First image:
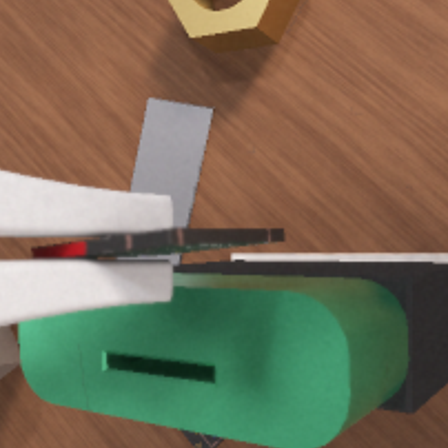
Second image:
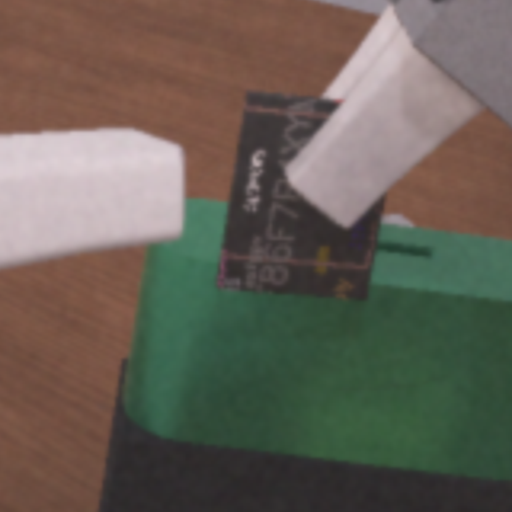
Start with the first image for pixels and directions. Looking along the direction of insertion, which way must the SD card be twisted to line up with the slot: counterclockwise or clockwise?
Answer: clockwise

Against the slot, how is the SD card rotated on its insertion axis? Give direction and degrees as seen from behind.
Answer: Anticlockwise 5.6°

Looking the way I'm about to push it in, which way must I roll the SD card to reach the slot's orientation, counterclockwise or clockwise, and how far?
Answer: Clockwise, 5.6°.

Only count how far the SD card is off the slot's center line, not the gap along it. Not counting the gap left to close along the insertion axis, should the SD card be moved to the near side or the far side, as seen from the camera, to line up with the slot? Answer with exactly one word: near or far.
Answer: far

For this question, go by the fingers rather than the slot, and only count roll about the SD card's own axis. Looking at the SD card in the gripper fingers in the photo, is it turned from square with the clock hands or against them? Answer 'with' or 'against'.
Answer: against

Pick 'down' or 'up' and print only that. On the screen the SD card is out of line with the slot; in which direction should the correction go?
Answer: down

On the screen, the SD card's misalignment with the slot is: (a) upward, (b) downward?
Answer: (a) upward
